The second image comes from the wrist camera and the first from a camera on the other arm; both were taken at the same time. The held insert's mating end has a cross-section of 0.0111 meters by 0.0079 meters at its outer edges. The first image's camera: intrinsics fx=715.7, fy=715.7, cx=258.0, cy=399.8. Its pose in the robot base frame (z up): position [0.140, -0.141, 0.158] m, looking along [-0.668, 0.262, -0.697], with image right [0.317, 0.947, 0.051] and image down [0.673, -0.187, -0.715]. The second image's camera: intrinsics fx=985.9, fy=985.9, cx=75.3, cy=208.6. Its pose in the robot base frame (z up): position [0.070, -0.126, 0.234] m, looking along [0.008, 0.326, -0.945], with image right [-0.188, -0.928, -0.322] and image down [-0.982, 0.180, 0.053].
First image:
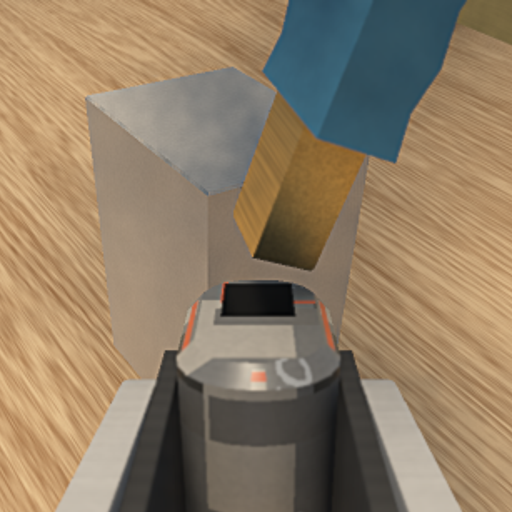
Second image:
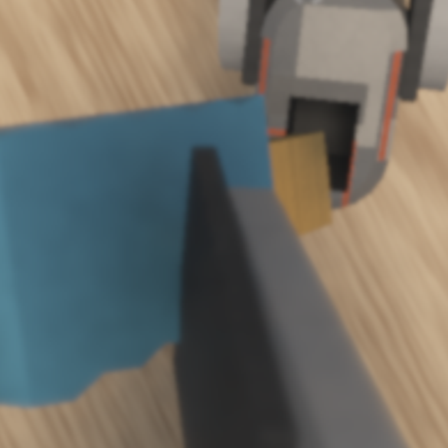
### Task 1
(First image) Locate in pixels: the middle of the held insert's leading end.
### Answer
(270, 243)
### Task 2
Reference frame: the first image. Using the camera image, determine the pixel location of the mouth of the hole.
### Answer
(258, 299)
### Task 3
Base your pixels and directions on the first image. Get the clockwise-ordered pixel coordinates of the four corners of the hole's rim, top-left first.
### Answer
(224, 283), (291, 283), (296, 316), (220, 316)
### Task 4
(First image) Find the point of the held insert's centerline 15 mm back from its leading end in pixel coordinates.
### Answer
(319, 123)
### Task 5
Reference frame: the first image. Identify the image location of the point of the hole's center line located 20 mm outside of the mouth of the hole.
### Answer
(258, 125)
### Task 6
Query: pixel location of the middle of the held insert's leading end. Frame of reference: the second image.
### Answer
(299, 179)
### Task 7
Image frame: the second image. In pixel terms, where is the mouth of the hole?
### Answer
(318, 144)
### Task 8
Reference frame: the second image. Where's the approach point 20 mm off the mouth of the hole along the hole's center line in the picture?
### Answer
(305, 196)
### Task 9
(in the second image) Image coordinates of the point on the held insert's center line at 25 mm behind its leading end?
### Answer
(195, 209)
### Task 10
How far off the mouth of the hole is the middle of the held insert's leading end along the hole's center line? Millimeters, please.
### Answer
6 mm
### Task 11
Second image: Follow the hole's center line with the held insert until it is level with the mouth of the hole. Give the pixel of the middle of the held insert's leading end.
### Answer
(303, 164)
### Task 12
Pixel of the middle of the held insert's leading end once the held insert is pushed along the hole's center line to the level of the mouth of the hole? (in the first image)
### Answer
(270, 291)
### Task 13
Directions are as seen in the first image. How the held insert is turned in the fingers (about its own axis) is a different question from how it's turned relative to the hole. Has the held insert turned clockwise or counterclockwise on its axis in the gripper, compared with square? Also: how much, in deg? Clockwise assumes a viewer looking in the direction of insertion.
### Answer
Counterclockwise, 11°
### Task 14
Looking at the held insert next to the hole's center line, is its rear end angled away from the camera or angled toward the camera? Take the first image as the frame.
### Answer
Toward
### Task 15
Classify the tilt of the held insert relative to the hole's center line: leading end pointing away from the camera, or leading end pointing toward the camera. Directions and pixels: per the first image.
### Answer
Away
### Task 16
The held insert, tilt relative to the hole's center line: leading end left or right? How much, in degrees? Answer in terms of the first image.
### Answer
Left, 20°
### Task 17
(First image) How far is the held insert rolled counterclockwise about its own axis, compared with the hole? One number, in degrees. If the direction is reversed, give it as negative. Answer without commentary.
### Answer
16
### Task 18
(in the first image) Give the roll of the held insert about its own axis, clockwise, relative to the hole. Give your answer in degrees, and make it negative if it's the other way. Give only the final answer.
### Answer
-16
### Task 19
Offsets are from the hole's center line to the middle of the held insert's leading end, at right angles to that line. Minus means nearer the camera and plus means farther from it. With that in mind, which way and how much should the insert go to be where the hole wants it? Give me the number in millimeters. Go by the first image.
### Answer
-3 mm
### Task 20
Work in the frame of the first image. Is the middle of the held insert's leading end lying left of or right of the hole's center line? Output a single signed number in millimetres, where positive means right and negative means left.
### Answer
2
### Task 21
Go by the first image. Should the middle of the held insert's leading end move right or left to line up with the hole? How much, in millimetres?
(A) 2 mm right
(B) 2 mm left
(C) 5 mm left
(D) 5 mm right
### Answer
B
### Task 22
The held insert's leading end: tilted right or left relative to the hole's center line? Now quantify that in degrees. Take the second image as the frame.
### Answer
Right, 21°
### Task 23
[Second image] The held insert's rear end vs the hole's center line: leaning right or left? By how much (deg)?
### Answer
Left, 21°
